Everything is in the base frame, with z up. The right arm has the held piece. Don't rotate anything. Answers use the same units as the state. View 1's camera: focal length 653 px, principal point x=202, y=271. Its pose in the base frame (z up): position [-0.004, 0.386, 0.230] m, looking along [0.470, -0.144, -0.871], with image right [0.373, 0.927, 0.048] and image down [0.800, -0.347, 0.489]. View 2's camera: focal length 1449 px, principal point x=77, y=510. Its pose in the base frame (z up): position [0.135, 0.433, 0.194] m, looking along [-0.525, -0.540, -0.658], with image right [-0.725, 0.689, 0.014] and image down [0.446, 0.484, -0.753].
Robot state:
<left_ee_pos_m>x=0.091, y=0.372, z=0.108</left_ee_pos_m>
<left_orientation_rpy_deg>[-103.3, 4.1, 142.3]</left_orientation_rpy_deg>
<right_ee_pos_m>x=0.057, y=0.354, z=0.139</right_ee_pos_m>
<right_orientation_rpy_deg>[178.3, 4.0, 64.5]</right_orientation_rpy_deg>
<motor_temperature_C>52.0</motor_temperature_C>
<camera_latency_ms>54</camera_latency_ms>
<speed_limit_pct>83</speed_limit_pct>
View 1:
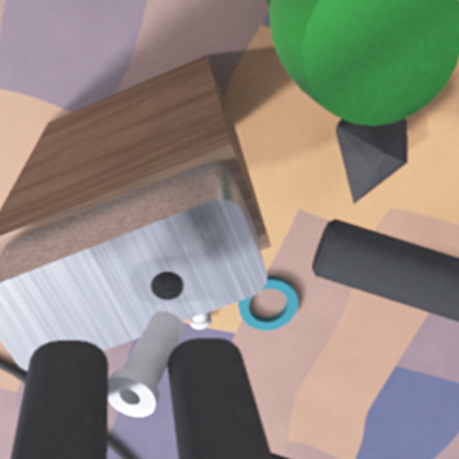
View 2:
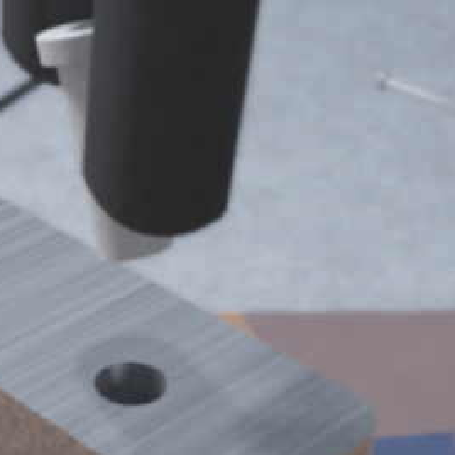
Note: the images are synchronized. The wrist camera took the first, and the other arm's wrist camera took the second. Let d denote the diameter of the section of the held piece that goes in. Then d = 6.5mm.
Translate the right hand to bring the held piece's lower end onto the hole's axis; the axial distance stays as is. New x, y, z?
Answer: x=0.057, y=0.354, z=0.139

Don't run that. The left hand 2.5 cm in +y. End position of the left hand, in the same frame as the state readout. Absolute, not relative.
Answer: x=0.091, y=0.397, z=0.108
